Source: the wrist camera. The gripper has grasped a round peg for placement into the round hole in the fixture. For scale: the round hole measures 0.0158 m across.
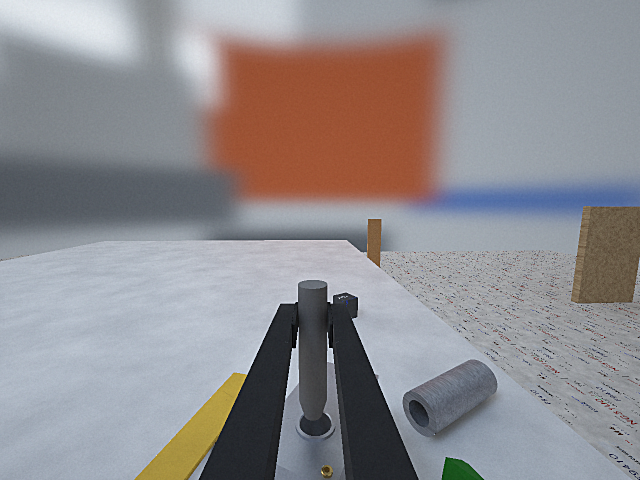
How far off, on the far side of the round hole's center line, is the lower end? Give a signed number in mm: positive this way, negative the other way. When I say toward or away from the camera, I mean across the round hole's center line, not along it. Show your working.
Lower end at x=313, y=413, round hole at x=315, y=422
Gap along the axis ≈ 6.9 mm
Pushed straight in, it lands at x=313, y=426
Its miss has a component of 4.0 px to the near side
Scale that way ≈ 1.61 px/mm
Offset = 4.0 / 1.61 = 2.5 mm
So: -2.5

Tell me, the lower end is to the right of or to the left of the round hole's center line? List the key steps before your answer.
Lower end at x=313, y=413, round hole at x=315, y=422
Gap along the axis ≈ 6.9 mm
Pushed straight in, it lands at x=313, y=426
Its miss has a component of 2.5 px left
Scale that way ≈ 2.0 px/mm
Offset = 2.5 / 2.0 = 1.2 mm
So: left
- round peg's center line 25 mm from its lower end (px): x=312, y=366
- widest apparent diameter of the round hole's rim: 31 px
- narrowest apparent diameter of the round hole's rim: 25 px
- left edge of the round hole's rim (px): x=299, y=422
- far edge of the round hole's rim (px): x=315, y=410
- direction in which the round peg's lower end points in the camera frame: [0.00, 0.99, 0.15]
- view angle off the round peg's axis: 49°
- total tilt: 1°
